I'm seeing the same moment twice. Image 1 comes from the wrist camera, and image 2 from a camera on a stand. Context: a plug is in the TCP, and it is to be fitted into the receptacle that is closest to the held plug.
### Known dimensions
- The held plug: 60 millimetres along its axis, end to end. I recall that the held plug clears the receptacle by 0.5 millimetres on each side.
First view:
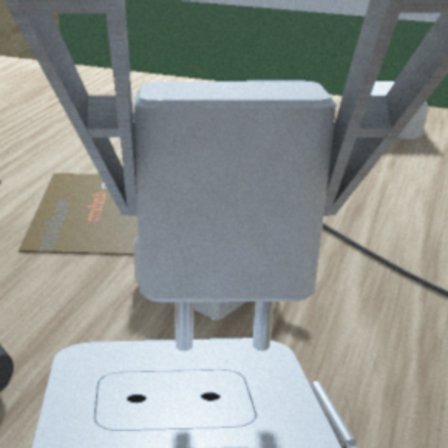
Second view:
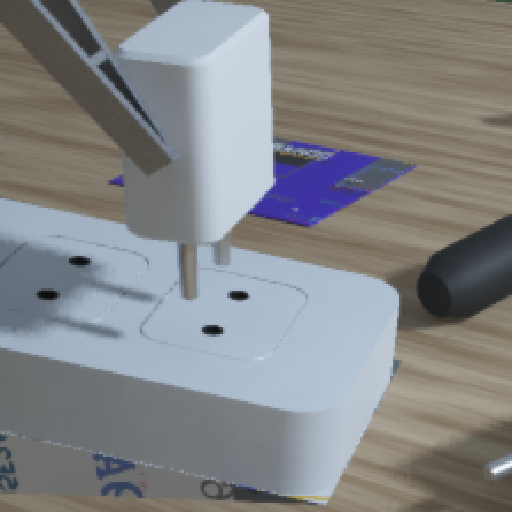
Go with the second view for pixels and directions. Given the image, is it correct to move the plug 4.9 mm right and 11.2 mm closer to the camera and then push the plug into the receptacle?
Not yet. That move goes the wrong way. Swing the plug's tail end 5.7° right and 2.2° closer to the camera, pivoting on its tip. Turn it 3.2° counterclockwise, as seen from its tail end. Move the plug 4.9 mm right and 11.2 mm farther from the camera. Then guide it straight in.
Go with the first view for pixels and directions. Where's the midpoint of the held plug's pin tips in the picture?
[222, 347]
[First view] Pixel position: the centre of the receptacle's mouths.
[173, 397]
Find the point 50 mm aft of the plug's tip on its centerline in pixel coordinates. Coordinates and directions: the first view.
[230, 139]
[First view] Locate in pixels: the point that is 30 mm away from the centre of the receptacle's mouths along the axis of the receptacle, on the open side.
[173, 286]
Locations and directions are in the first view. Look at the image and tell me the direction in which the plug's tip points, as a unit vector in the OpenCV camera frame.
[0.00, 0.84, 0.54]
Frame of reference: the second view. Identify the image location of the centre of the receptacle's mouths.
[225, 312]
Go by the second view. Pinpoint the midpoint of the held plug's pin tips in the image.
[206, 280]
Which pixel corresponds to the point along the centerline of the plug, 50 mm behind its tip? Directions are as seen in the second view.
[195, 70]
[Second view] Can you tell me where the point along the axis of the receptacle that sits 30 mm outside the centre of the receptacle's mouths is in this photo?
[233, 198]
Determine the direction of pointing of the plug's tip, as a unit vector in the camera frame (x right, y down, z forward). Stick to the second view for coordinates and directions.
[-0.03, 0.88, 0.47]
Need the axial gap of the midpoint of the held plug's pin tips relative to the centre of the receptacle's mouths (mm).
14.3 mm
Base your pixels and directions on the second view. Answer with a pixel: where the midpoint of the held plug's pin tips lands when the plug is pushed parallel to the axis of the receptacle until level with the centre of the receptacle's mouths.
[203, 334]
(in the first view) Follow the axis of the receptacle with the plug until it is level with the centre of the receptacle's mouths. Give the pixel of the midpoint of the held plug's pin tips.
[221, 398]
